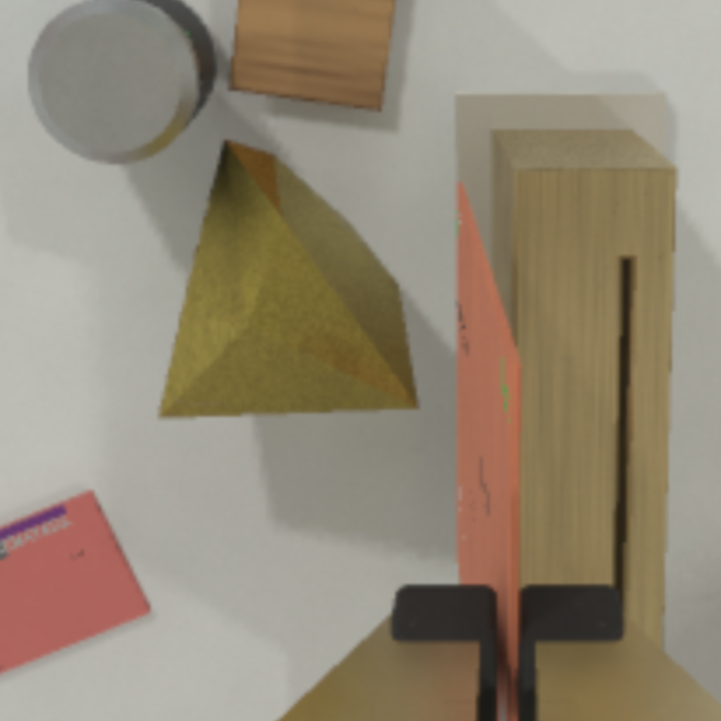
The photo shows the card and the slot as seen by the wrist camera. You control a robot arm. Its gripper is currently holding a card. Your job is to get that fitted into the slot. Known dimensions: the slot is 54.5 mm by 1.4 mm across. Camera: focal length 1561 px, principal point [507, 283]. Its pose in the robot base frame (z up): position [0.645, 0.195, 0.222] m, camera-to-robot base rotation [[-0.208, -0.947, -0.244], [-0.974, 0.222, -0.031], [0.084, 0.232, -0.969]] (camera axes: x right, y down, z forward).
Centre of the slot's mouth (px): [623, 444]
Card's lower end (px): [459, 377]
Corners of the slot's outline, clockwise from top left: [622, 266], [632, 266], [624, 612], [615, 613]
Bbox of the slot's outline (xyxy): [615, 266, 632, 613]
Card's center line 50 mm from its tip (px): [484, 514]
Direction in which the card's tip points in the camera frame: [-0.08, -0.23, 0.97]
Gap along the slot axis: 7 mm
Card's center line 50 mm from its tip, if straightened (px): [485, 514]
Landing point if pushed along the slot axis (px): [457, 362]
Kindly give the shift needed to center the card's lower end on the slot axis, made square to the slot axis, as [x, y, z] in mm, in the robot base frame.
[-17.6, -20.7, 0.0]
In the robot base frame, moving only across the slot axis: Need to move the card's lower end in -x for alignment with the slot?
Yes
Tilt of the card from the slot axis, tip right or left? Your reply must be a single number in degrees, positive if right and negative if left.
+0.1
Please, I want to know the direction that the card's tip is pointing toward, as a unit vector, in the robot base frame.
[0.00, 0.00, -1.00]
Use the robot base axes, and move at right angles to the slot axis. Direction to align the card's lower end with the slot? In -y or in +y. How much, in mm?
-y, 21 mm
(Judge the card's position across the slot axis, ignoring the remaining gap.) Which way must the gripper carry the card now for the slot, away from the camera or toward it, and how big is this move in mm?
Away from the camera, 20 mm.
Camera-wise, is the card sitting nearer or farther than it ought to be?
nearer
